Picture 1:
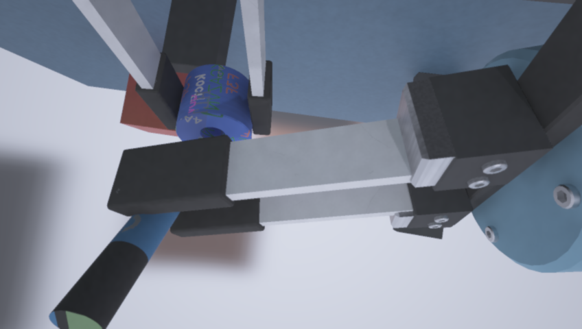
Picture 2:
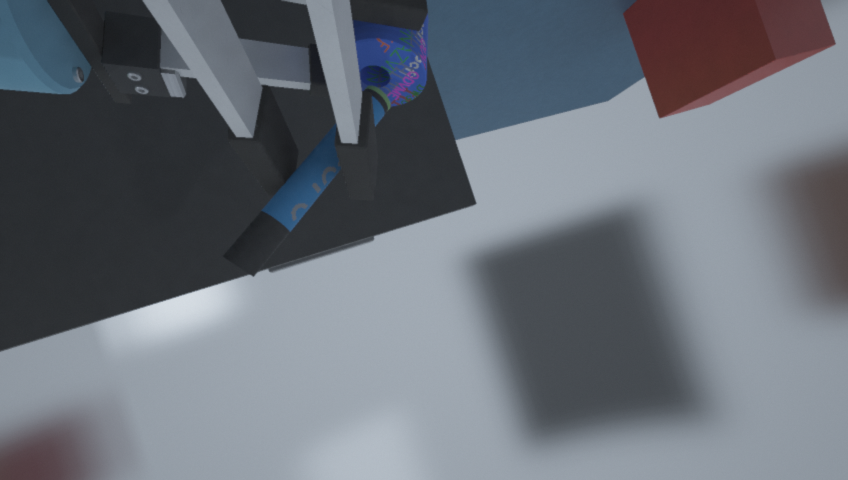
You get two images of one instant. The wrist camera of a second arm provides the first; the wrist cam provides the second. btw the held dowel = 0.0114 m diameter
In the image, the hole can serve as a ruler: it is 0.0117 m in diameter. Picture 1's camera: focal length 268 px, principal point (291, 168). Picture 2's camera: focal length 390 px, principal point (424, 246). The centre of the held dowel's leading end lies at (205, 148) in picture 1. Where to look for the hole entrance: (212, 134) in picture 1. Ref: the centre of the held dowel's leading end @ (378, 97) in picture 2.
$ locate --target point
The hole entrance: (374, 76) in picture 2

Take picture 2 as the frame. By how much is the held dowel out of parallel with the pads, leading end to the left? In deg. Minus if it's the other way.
-31

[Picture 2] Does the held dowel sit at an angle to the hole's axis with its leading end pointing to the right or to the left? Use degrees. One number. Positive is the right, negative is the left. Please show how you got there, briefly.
Leading end at (378, 97)
50 mm back along its center line: (296, 196)
If it were straight, that would be at (368, 219)
The difference has a component of 75.3 px to the left
At about 2.98 px/mm, that's 75.3 / 2.98 = 25.3 mm
Its tail end leans asin(25.3 / 50) = 30° that way, so its leading end points to the right
=> 30

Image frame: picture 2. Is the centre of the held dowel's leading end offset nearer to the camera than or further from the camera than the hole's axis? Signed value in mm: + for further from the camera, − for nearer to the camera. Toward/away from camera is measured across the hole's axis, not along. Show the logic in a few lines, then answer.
Picture 2: leading end at (378, 97), hole at (374, 76)
Picture 1: leading end at (205, 148), hole at (212, 134)
Let g be the gap along the axis, d the offset away from picture 2's camera, and s the offset to the right in picture 2
s ≈ 1.8 mm
In picture 2 it looks 7.2 mm out along the axis: 0.75 g + 0.66 d = 7.2
In picture 1 it looks -2.6 mm across the axis (right is positive): -0.91 d + 0.41 s = -2.6
Solving: g = 6.4 mm, d = 3.7 mm
=> 3.7

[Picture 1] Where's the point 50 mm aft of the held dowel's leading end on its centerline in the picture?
(148, 225)

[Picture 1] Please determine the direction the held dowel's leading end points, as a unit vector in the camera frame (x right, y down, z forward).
[0.08, -0.54, 0.83]

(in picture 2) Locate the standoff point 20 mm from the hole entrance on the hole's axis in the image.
(371, 121)

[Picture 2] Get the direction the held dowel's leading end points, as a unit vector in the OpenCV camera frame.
[0.53, -0.79, 0.30]

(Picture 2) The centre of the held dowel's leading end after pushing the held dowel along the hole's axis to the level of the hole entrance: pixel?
(379, 84)

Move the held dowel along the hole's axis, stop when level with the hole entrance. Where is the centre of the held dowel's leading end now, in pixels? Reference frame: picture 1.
(206, 137)
